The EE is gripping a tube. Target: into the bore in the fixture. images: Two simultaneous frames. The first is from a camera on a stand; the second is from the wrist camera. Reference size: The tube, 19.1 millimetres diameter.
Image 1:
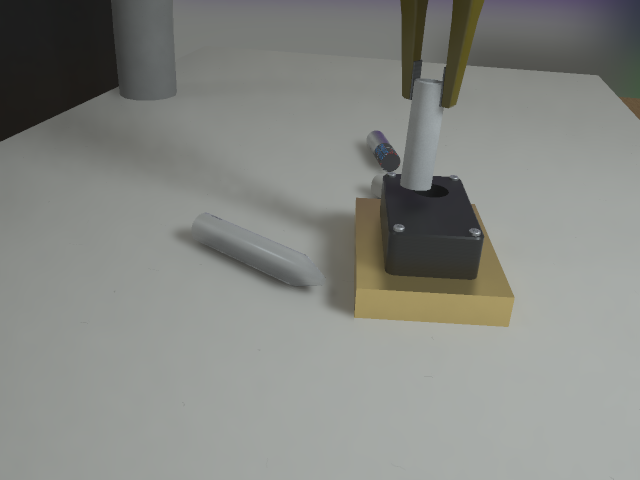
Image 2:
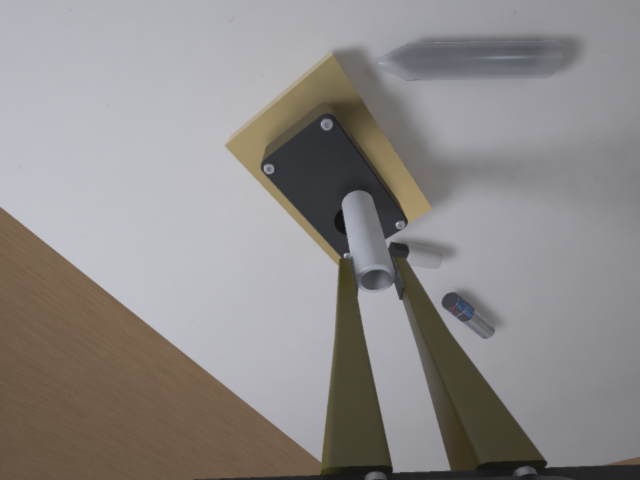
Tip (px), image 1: [415, 185]
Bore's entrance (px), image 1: [430, 190]
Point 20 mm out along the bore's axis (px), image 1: [434, 160]
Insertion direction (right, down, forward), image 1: [-0.04, 0.89, 0.46]
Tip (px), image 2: [357, 204]
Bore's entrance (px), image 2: [351, 220]
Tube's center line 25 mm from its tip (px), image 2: [363, 229]
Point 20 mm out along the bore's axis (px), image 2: [355, 237]
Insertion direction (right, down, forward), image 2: [-0.04, -0.57, 0.82]
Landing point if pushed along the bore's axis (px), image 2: [356, 198]
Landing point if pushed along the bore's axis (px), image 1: [414, 196]

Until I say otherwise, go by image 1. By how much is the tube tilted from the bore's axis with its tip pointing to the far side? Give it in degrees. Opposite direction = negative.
-5

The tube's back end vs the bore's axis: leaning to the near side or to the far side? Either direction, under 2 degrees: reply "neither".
Far side

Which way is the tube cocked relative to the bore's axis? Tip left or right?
Left

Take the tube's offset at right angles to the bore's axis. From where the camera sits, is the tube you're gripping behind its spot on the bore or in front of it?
In front

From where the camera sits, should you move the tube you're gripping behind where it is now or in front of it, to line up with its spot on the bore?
Behind

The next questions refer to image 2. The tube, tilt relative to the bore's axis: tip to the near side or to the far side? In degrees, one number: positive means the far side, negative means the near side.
-5

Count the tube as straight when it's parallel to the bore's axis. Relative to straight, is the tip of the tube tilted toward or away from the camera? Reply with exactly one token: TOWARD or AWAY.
TOWARD
